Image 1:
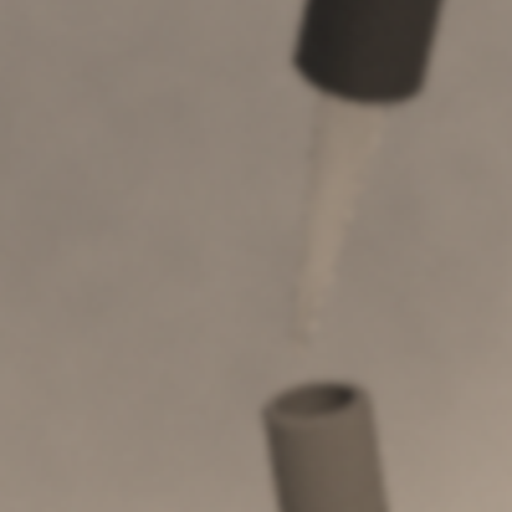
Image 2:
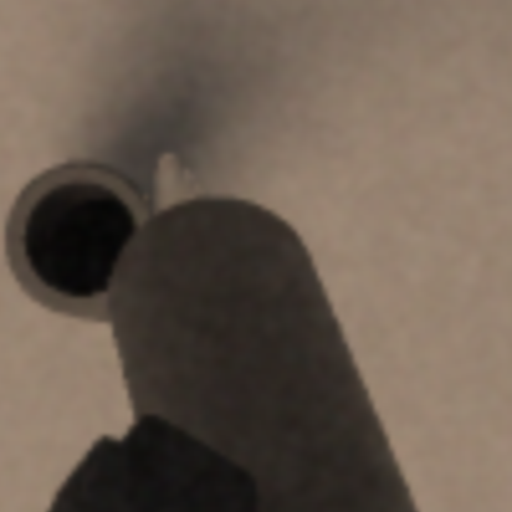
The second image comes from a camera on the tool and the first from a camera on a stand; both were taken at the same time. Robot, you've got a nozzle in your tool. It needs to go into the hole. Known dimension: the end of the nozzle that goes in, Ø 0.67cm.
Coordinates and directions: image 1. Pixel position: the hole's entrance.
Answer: (315, 400)
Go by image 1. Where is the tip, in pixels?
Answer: (295, 353)
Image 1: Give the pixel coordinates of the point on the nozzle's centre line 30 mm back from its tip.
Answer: (364, 47)
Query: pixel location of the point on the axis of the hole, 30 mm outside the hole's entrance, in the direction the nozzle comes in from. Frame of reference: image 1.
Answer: (264, 81)
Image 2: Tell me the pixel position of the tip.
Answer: (168, 163)
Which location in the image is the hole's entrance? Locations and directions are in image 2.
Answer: (81, 239)
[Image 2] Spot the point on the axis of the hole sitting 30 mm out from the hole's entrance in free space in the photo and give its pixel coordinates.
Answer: (52, 221)
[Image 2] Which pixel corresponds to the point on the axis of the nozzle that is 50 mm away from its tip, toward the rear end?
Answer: (259, 435)
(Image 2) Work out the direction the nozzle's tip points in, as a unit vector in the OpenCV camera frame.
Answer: [-0.08, -0.43, 0.90]
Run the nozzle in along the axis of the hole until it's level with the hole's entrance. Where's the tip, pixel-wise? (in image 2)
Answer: (169, 165)
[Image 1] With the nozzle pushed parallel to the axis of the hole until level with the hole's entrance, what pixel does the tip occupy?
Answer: (298, 372)
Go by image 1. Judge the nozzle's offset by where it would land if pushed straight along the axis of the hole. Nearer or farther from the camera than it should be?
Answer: farther
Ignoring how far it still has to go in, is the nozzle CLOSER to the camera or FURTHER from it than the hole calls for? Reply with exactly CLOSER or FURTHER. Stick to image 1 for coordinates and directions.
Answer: FURTHER
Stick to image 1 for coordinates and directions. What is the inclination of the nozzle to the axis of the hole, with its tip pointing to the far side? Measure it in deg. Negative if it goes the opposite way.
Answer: +4
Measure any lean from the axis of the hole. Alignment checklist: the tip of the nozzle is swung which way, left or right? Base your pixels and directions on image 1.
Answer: left
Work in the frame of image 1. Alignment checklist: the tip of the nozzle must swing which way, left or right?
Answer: right
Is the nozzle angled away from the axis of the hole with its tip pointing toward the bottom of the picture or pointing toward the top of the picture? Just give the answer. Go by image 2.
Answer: up
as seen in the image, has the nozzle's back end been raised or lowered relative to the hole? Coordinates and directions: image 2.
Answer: it's been lowered.
